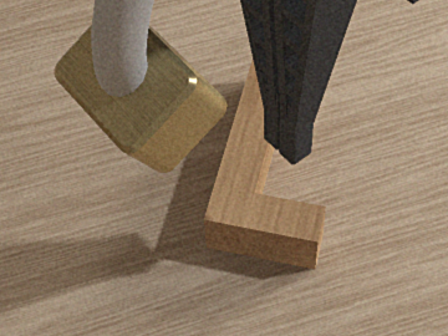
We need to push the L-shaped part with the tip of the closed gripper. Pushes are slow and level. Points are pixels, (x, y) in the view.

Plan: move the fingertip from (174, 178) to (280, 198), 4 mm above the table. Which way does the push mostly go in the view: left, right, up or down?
right

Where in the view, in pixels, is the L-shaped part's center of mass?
(258, 167)

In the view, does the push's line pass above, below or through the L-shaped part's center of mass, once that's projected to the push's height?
Below it

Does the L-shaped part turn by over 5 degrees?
Yes.
